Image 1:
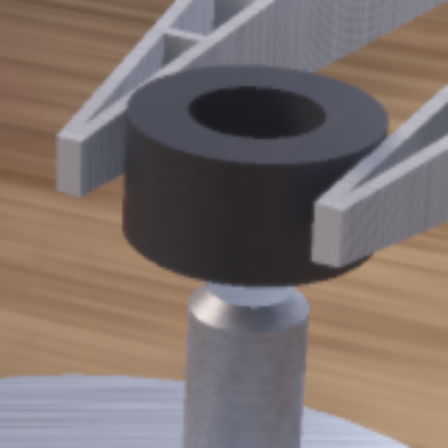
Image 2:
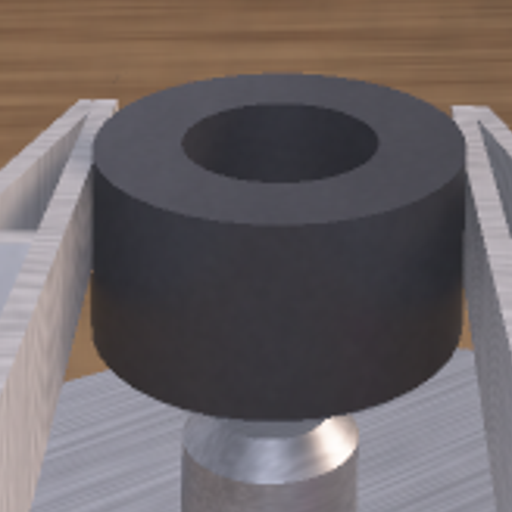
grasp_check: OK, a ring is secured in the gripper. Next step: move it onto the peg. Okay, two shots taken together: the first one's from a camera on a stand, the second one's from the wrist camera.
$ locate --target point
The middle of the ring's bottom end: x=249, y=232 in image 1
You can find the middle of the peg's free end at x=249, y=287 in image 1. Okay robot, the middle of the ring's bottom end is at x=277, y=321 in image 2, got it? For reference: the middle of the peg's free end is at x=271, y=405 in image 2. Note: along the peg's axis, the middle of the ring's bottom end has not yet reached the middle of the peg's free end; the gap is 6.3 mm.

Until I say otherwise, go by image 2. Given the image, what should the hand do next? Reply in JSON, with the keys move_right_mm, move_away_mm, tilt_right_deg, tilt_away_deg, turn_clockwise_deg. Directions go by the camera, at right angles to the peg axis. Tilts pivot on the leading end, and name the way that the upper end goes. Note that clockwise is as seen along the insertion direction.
{"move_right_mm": -0.3, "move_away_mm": 0.0, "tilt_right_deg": 0, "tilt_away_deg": 1, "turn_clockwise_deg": 0}
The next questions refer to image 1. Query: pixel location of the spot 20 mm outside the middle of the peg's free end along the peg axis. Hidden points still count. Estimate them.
x=259, y=110
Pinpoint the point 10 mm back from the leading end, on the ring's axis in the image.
x=255, y=143
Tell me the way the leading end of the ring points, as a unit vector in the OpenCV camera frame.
[-0.02, 0.91, 0.41]
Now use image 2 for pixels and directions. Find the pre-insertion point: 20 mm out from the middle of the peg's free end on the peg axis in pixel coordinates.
x=276, y=136
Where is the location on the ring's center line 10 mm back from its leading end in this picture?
x=279, y=187
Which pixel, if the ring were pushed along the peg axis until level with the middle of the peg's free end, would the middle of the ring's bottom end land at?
x=276, y=405
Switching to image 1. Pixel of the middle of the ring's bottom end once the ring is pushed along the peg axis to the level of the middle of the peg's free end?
x=246, y=287
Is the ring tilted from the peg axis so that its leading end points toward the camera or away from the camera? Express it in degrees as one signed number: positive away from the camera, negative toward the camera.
0
